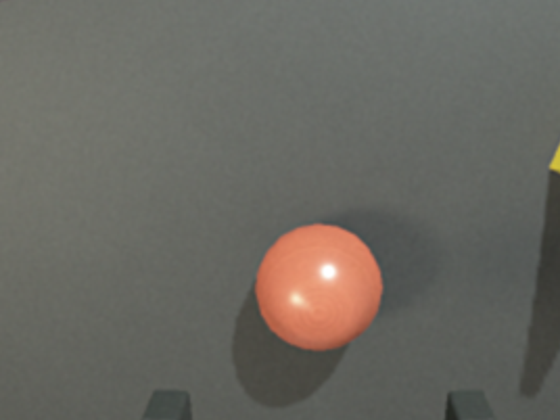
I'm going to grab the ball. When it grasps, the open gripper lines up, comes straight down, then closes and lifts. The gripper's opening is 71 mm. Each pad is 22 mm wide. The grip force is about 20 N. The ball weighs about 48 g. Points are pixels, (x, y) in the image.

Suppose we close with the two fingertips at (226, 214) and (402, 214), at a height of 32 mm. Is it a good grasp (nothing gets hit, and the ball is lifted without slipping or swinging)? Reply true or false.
false
